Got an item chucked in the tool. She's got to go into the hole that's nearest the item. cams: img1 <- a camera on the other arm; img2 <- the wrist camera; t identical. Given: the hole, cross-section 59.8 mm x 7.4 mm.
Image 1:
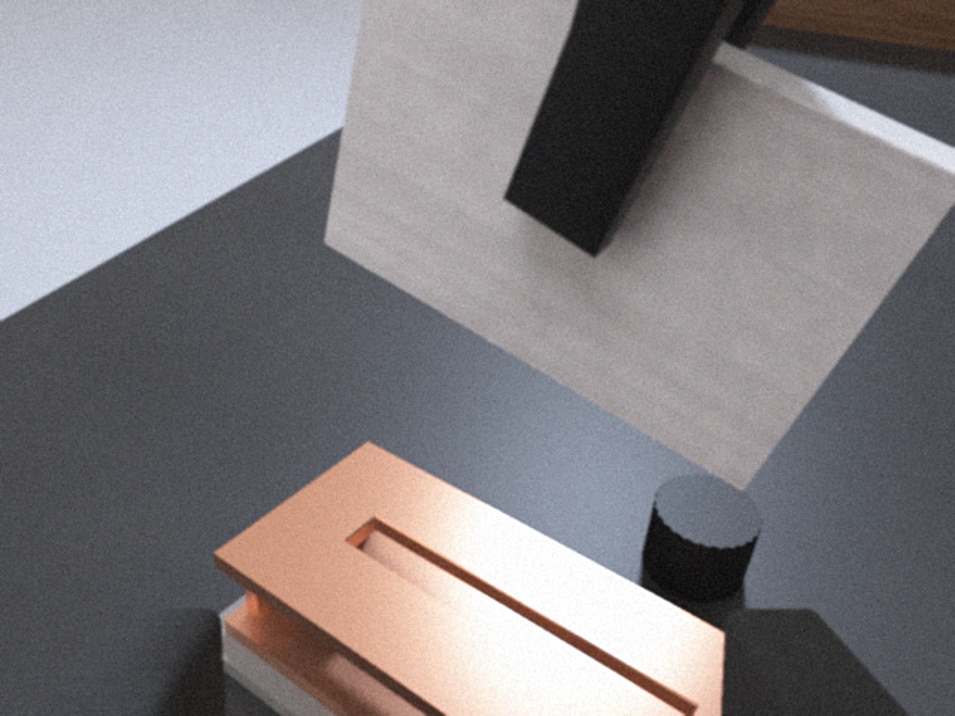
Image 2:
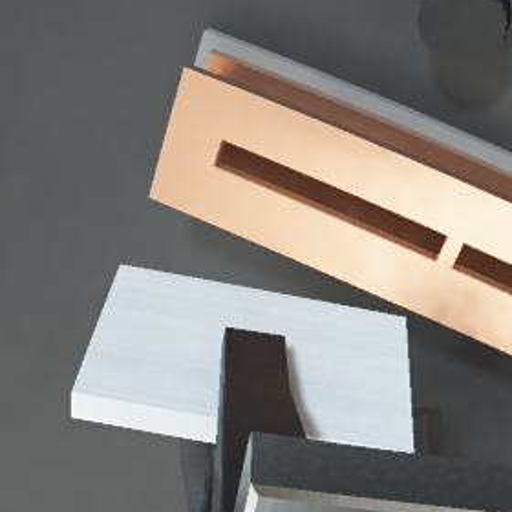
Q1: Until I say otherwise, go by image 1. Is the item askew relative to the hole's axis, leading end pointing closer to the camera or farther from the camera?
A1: Farther

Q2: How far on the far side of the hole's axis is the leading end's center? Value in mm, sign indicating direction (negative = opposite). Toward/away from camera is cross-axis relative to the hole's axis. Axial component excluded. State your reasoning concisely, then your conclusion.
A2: Image 1: leading end at (529,348), hole at (506,615)
Image 2: leading end at (261,301), hole at (328,199)
Let g be the gap along the axis, d the offset away from image 1's camera, and s the offset to the right in image 1
s ≈ -1.1 mm
In image 1 it looks 30.9 mm out along the axis: 0.65 g + 0.76 d = 30.9
In image 2 it looks 24.3 mm out along the axis: 0.44 g - 0.67 d - 0.6 s = 24.3
Solving: g = 50.2 mm, d = -2.3 mm
Answer: -2.3

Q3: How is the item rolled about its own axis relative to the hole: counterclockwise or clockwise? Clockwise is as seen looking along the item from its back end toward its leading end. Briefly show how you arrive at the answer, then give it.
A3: Across its leading end, its midline runs from (337,235) to (748,477)
Matched to the hole, that would run from (353,226) to (739,493)
So it's rolled about 6° counterclockwise
Answer: Counterclockwise
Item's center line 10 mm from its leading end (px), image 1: (555,284)
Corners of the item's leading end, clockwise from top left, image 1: (323,243), (350,227), (754,463), (741,492)
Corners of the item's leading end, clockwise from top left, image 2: (120,263), (405,316), (398,338), (118,287)
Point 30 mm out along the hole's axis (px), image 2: (293,250)
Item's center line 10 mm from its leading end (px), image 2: (256,330)
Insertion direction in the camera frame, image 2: [0.23, -0.52, 0.82]
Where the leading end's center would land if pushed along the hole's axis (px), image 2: (325,207)
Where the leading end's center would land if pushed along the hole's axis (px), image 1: (498,625)

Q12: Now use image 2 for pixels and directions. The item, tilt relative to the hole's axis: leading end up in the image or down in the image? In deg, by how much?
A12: 6° up

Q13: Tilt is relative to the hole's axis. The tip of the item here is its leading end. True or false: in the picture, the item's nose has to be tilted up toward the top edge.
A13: False
